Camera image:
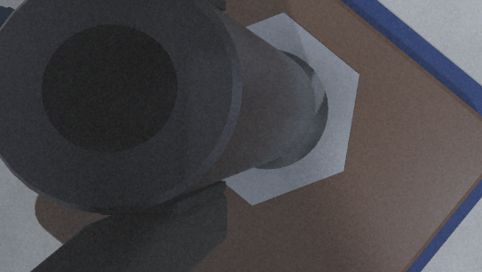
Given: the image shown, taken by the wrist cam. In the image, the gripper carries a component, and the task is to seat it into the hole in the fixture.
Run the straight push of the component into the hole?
No. Swing the component's tail end 3° down in the image and 5° farther from the camera, pivoting on its tip. Then guide it straight in.
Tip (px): (257, 104)
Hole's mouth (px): (268, 109)
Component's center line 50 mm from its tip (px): (157, 93)
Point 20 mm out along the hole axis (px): (237, 111)
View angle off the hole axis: 19°
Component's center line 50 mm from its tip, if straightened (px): (122, 112)
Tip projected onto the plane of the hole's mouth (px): (273, 104)
